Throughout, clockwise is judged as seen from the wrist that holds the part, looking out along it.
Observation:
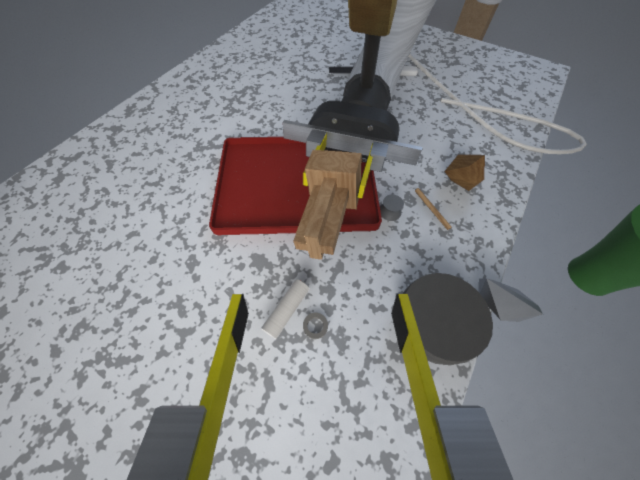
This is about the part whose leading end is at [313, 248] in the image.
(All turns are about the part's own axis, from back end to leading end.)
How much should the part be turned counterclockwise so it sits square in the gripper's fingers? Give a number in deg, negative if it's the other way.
8
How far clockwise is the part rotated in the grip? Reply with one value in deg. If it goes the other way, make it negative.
8
